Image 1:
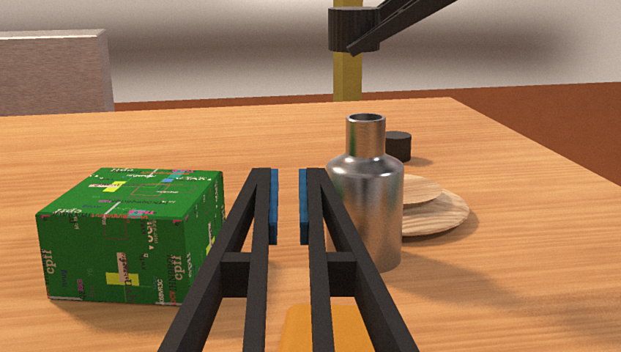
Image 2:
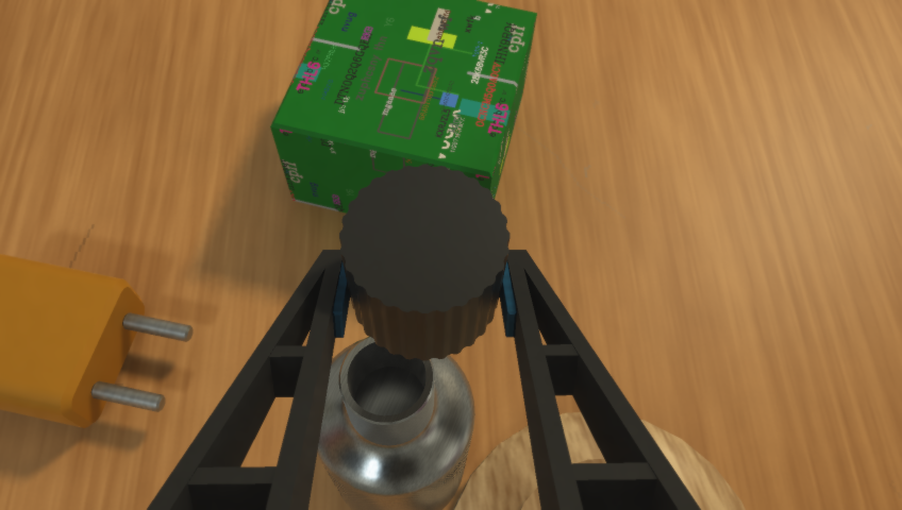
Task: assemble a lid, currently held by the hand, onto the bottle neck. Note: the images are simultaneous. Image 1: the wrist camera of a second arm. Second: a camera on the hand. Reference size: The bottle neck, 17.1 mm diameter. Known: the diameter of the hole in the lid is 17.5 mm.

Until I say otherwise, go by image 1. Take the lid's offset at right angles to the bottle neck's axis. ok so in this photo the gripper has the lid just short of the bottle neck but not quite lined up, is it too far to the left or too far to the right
too far to the left

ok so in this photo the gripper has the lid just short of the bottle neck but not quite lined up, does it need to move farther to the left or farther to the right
farther to the right

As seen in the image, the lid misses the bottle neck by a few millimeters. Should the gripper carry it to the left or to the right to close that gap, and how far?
To the right, 5.4 mm

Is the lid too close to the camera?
No.

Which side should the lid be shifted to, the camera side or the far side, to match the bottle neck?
The camera side, 5.8 mm.
